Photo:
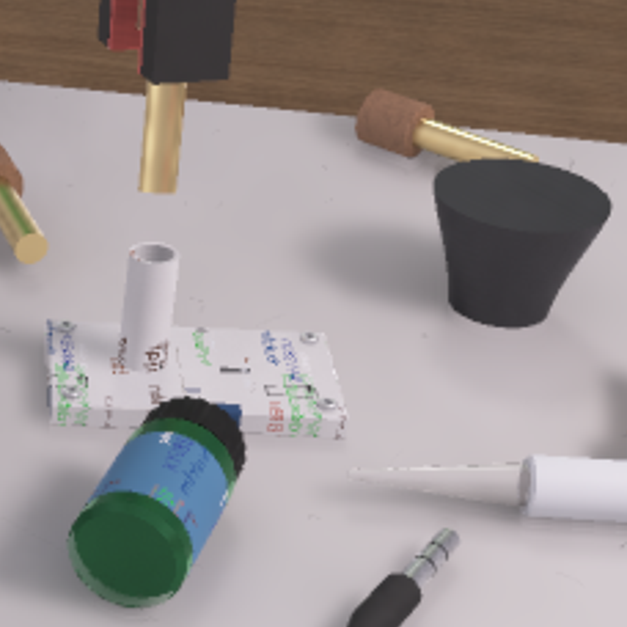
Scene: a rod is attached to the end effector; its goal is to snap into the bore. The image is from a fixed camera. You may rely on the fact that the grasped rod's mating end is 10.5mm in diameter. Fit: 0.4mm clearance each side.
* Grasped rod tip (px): (157, 191)
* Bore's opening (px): (154, 253)
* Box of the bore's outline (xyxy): [134, 244, 174, 262]
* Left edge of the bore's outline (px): (134, 251)
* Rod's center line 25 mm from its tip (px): (165, 99)
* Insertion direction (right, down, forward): [-0.03, 0.83, 0.55]
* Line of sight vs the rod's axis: 85°
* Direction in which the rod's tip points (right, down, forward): [-0.06, 0.97, 0.24]
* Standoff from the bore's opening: 17.3 mm
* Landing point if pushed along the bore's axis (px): (150, 248)
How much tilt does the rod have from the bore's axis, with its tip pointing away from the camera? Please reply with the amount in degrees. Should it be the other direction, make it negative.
-20
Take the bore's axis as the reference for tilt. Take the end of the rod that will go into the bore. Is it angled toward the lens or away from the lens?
Toward the lens
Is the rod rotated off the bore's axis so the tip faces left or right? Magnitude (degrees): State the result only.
Right, 1°
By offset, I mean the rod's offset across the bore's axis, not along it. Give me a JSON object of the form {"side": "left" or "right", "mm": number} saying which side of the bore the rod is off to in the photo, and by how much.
{"side": "left", "mm": 1.2}
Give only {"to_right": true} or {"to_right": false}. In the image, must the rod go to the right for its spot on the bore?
{"to_right": true}
